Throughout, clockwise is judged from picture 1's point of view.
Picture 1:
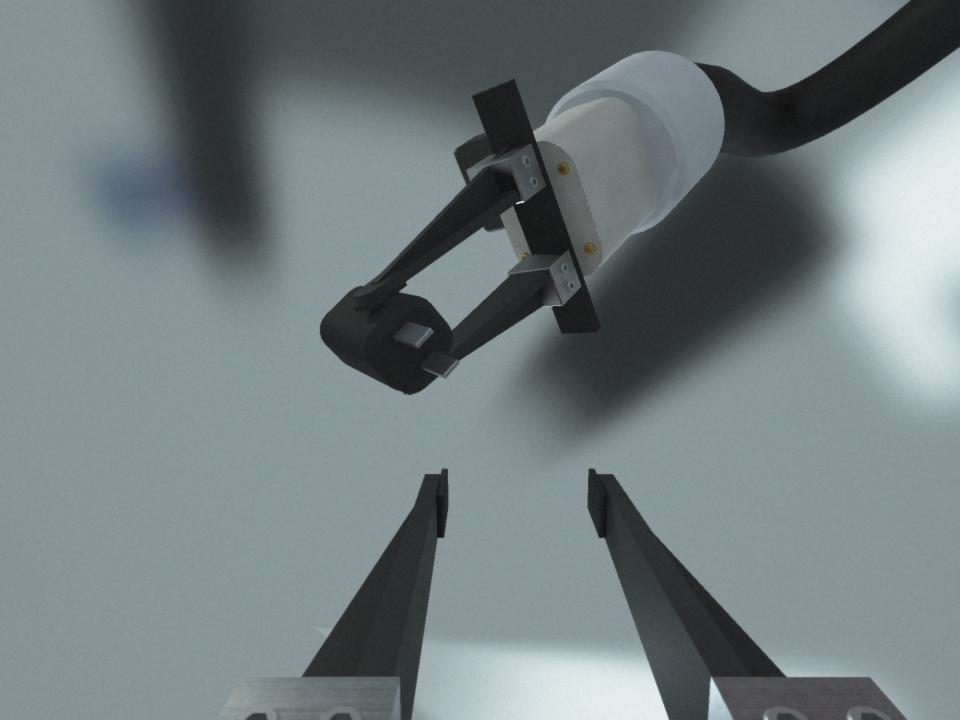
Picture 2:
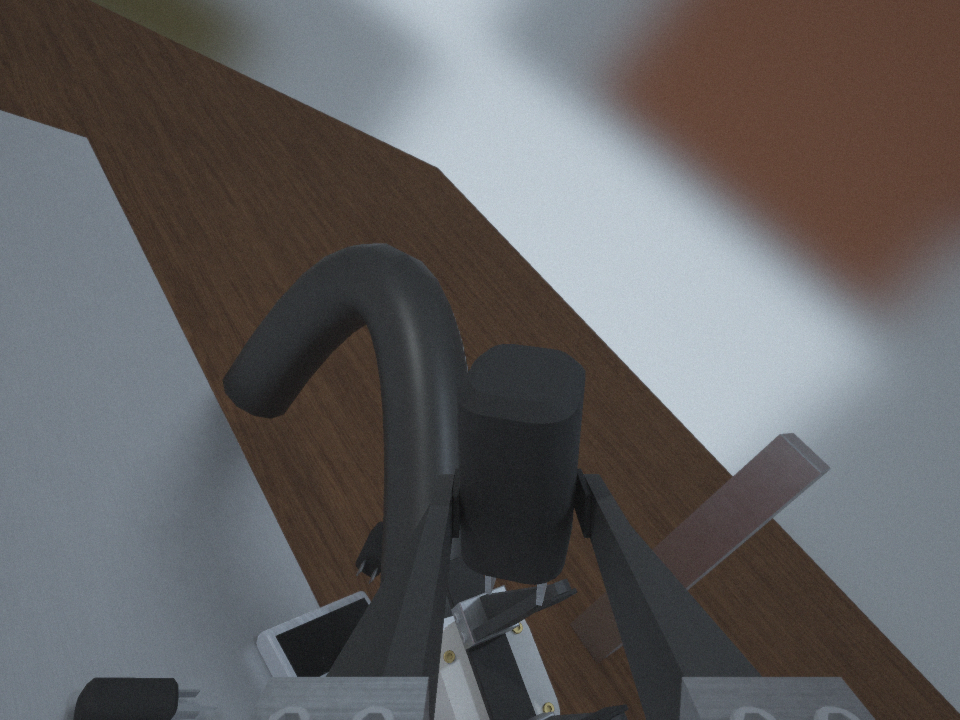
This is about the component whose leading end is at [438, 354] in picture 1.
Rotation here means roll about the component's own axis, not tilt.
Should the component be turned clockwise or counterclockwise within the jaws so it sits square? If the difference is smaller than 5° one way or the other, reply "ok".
clockwise
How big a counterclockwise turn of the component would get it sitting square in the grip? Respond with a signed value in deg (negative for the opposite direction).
-15
